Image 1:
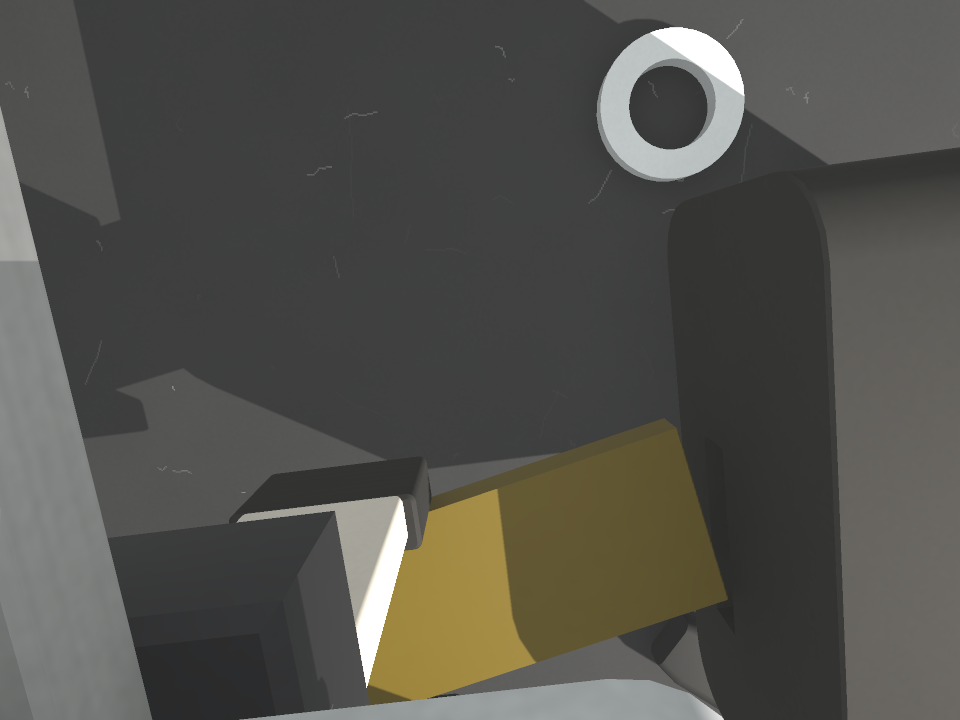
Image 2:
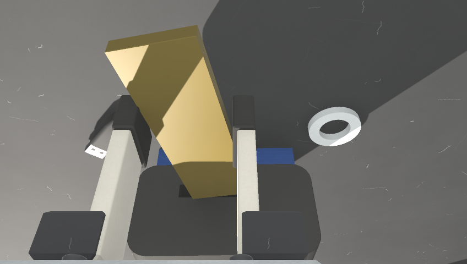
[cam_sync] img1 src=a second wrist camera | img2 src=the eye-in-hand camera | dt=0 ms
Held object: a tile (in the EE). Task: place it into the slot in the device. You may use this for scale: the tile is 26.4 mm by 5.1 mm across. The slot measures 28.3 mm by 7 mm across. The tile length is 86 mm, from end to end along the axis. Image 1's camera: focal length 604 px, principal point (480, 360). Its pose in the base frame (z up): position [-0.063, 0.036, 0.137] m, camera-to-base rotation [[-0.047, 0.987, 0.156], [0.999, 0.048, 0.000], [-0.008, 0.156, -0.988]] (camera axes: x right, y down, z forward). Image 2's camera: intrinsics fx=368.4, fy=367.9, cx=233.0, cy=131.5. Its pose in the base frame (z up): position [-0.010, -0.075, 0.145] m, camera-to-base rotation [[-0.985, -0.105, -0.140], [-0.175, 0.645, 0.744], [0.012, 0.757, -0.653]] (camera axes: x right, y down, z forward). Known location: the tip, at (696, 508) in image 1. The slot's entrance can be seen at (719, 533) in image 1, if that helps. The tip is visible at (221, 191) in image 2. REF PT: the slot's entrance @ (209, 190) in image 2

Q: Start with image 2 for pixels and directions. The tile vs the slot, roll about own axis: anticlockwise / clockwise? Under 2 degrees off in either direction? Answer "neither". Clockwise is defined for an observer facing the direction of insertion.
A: neither

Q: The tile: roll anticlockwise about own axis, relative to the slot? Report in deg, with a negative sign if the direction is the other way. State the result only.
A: -1

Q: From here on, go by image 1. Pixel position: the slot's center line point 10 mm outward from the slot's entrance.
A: (651, 541)

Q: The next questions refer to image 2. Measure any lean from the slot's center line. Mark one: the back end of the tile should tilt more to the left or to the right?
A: right

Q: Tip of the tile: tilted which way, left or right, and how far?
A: 12° to the right

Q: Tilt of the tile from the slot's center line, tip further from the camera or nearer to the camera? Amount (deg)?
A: 1 degree further

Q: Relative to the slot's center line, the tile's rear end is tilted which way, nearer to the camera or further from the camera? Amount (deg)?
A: 1 degree nearer

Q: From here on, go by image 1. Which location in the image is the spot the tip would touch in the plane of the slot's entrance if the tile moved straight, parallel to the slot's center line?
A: (724, 504)

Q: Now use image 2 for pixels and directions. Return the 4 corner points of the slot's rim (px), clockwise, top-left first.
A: (179, 184), (239, 183), (239, 196), (178, 197)

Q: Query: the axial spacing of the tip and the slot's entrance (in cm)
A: 0.39

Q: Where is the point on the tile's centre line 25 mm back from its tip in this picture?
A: (207, 160)

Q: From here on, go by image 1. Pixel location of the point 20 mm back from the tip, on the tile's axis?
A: (562, 553)

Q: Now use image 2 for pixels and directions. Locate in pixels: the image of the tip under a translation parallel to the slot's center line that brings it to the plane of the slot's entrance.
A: (221, 195)

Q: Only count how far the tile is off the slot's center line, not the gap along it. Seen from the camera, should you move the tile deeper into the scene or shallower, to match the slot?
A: Deeper

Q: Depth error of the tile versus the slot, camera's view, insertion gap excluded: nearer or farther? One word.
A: nearer

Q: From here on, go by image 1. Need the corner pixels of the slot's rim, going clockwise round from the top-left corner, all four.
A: (704, 434), (722, 448), (735, 635), (716, 608)
